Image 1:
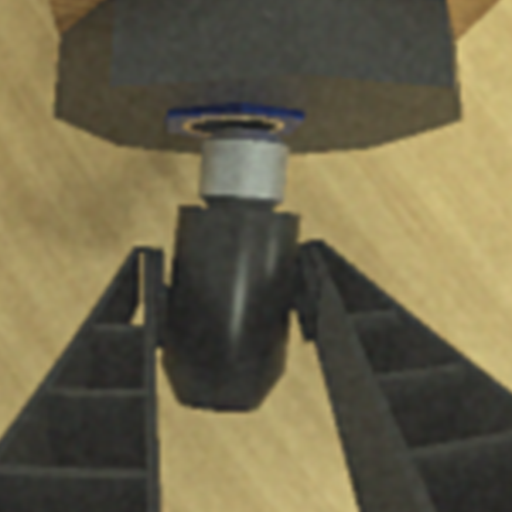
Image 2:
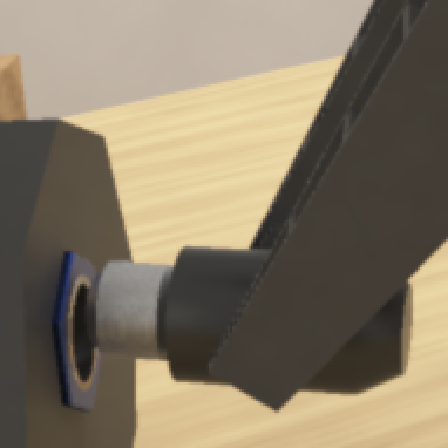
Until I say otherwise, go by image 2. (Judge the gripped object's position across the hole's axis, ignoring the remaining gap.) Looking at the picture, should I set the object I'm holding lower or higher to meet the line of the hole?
lower
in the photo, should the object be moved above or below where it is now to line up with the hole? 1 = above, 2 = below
2
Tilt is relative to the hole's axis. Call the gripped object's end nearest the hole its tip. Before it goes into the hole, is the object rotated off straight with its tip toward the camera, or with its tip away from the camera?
It's rotated with its tip away from the camera.
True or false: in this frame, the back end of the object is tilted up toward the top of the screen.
False
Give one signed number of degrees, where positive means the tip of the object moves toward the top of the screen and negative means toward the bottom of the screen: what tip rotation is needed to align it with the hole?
-5
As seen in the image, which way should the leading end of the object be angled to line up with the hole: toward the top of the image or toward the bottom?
bottom
